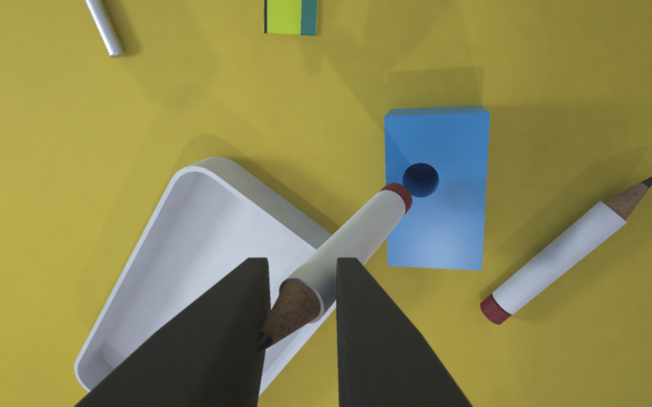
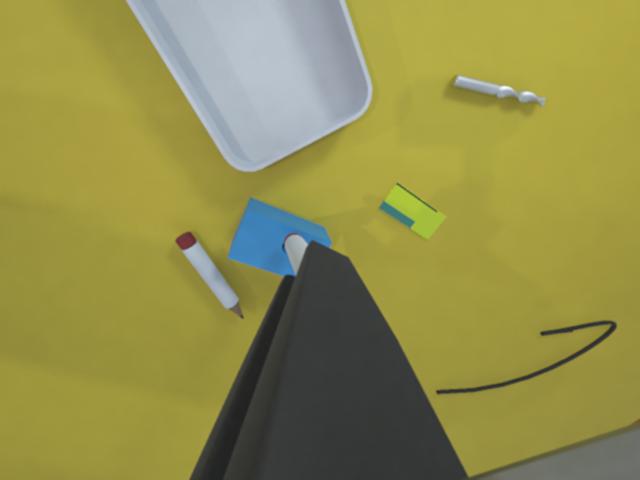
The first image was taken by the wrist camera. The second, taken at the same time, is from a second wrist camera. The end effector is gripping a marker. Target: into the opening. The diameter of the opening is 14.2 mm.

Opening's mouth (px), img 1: (420, 180)
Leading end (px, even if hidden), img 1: (396, 198)
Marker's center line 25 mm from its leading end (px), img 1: (371, 224)
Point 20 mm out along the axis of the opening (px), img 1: (418, 194)
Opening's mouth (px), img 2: (292, 246)
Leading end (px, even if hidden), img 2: (293, 242)
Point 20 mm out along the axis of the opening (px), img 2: (294, 260)
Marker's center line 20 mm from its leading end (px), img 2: (297, 248)
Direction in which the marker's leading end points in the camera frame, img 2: [-0.18, -0.16, 0.97]
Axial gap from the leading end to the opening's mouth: 12 mm
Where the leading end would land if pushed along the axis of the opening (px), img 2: (291, 234)
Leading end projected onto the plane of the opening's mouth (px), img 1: (399, 189)

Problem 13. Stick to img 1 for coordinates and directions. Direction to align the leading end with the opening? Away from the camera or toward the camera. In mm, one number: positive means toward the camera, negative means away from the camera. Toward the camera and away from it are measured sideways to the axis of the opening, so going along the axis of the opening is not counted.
5

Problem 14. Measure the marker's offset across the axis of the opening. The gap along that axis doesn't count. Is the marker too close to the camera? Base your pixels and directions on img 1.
No.

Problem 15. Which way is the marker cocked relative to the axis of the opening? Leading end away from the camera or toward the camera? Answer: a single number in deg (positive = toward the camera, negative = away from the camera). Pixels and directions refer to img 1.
7

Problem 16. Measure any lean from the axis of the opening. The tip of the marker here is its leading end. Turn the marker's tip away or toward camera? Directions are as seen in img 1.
away

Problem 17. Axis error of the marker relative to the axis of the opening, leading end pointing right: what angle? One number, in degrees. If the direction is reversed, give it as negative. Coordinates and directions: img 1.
13

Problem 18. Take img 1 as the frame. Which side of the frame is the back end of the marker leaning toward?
Left
